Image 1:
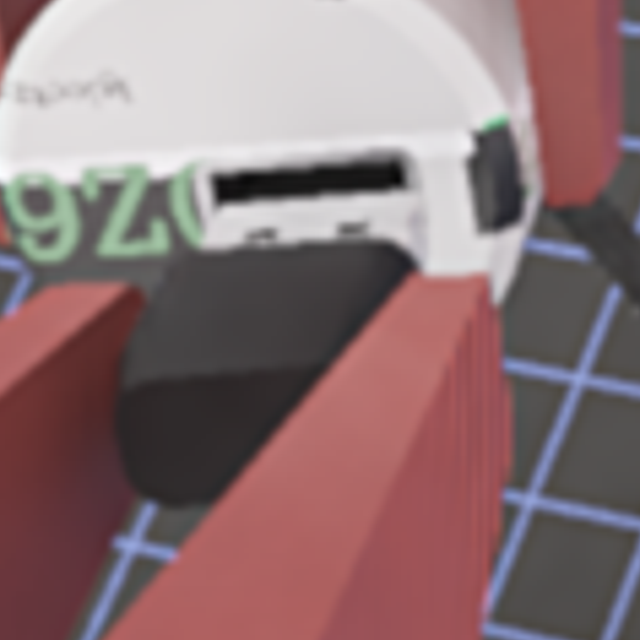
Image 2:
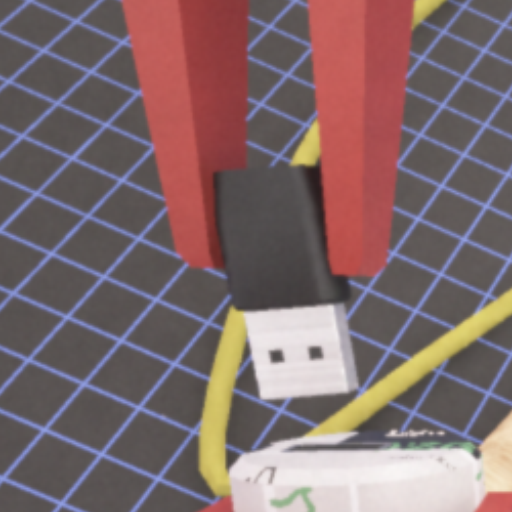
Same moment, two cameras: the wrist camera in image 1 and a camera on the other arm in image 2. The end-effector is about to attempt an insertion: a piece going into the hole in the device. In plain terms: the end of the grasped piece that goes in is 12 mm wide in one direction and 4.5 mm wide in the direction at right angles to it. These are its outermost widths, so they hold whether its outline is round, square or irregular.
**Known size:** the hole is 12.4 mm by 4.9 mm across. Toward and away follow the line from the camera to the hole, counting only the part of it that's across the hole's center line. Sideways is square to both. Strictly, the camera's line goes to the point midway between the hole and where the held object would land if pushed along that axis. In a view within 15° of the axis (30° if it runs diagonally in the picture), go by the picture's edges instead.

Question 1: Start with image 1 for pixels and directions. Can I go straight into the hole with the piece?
Not yet. Swing the piece's tail end 3 degrees left and 4 degrees away from the camera, pivoting on its tip. Move the piece 2 mm left and 2 mm away from the camera. Then slide it straight in.

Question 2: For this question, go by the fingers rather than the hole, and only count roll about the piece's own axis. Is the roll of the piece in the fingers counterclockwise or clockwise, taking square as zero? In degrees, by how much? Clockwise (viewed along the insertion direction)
0 degrees

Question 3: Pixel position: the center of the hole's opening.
[312, 199]

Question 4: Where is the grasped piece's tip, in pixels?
[326, 231]

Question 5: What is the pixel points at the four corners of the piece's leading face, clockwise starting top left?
[218, 205], [421, 190], [431, 257], [231, 273]

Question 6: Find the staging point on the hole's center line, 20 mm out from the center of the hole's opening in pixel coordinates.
[238, 329]

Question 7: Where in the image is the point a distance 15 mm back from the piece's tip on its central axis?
[290, 326]

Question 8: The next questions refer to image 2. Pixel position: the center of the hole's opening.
[337, 447]

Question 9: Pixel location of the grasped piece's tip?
[310, 394]

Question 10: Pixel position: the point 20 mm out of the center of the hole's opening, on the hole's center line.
[322, 303]

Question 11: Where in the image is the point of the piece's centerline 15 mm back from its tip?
[289, 283]

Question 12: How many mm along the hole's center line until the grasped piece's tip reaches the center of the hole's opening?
8 mm

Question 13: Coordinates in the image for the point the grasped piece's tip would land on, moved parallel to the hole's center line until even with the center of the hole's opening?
[316, 448]

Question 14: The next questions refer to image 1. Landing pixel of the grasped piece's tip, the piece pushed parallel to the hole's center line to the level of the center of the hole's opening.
[351, 186]
